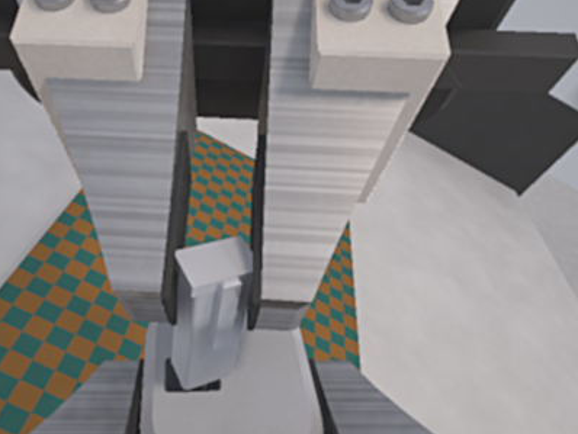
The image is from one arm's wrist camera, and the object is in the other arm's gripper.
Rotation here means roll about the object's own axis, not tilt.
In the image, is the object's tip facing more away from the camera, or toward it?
away
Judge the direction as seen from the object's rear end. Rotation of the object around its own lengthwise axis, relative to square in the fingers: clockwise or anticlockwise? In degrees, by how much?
28.2° anticlockwise
